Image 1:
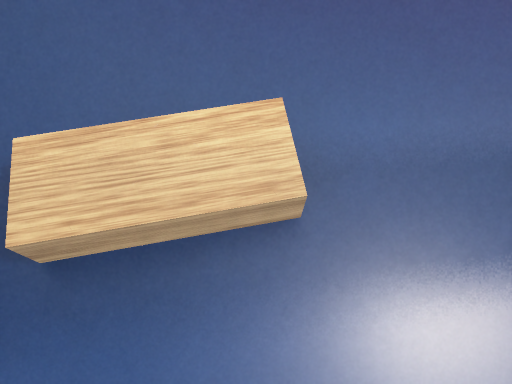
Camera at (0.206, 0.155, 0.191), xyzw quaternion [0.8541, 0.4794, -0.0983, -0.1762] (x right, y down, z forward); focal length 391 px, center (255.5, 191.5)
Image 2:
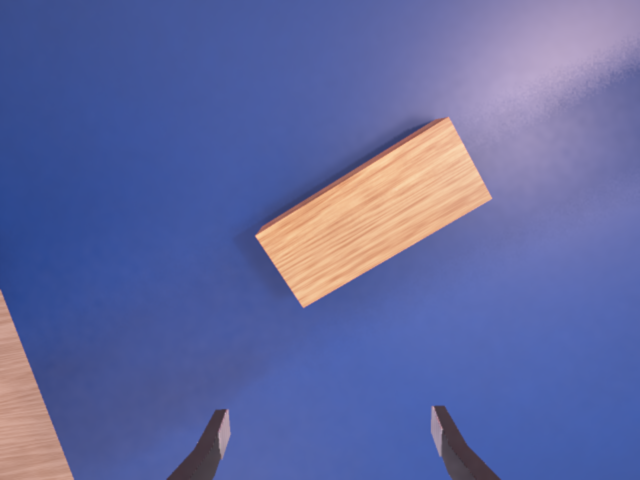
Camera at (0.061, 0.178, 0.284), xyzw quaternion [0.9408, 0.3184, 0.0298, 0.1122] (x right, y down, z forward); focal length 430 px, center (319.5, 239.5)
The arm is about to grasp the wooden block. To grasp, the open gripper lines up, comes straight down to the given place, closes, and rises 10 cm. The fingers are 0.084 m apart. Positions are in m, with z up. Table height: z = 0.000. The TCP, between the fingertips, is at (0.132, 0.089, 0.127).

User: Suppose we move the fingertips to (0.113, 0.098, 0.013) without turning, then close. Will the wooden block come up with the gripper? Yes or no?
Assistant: No

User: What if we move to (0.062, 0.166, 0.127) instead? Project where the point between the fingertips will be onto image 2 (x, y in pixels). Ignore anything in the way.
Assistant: (307, 166)

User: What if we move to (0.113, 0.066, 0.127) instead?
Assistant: (261, 432)

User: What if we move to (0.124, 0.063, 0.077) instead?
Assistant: (289, 386)

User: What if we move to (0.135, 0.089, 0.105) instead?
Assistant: (334, 394)

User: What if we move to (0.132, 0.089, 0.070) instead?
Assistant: (329, 353)

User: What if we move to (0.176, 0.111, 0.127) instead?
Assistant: (446, 440)
